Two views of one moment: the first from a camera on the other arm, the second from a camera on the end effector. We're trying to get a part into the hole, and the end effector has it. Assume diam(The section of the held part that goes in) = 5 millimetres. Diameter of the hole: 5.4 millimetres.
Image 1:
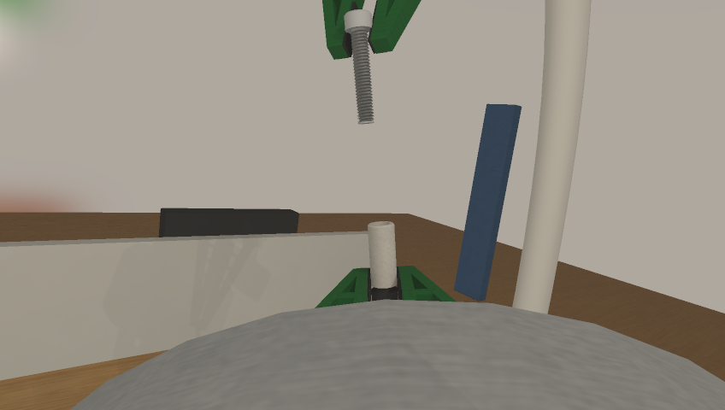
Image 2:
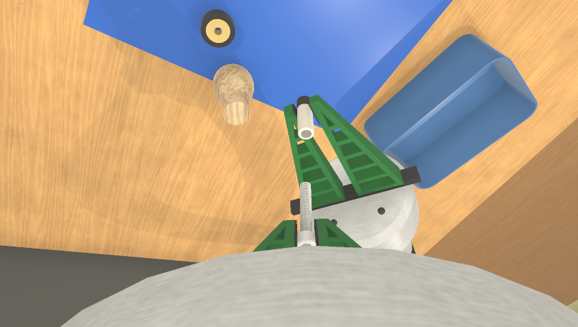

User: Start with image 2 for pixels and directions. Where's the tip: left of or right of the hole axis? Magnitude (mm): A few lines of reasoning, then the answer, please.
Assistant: Tip at [305, 185], hole at [306, 134]
Gap along the axis ≈ 30.0 mm
Pushed straight in, it lands at [303, 138]
Its miss has a component of 3.3 px left
Scale that way ≈ 2.01 px/mm
Offset = 3.3 / 2.01 = 1.6 mm
So: 1.6 mm left
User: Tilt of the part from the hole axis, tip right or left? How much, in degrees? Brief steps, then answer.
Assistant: Tip at [305, 185]
20 mm back along its center line: [306, 223]
If it were straight, that would be at [307, 223]
The difference has a component of 1.3 px left
At about 2.49 px/mm, that's 1.3 / 2.49 = 0.5 mm
Its back end leans asin(0.5 / 20) = 1° that way, so its tip points right
So: 1° right
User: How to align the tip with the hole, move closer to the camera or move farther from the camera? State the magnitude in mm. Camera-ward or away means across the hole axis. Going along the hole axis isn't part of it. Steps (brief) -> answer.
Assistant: Image 2: tip at [305, 185], hole at [306, 134]
Image 1: tip at [366, 123], hole at [380, 223]
Let g be the gap along the axis, d the offset away from image 2's camera, and s the offset to the right in image 2
s ≈ -1.7 mm
In image 2 it looks 22.5 mm out along the axis: 0.67 g + 0.74 d + 0.01 s = 22.5
In image 1 it looks 29.0 mm out along the axis: 0.98 g - 0.18 d - 0.07 s = 29.0
Solving: g = 30.1 mm, d = 3.2 mm
So: 3.2 mm closer
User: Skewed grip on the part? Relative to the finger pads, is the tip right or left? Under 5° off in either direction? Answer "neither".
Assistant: neither
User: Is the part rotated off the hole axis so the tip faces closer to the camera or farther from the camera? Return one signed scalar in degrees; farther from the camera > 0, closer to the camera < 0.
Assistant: 1
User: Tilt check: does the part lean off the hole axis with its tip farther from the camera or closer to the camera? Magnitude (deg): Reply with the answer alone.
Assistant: 1° farther
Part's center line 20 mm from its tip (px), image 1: [360, 51]
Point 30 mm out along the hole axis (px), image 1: [375, 123]
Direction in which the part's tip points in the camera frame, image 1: [0.08, 0.99, 0.12]
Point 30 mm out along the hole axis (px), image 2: [308, 180]
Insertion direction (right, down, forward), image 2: [-0.01, -0.73, 0.68]
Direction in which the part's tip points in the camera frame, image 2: [0.02, -0.73, 0.69]
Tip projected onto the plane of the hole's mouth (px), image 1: [372, 225]
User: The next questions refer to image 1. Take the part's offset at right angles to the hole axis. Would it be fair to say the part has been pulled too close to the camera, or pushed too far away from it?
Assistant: pulled
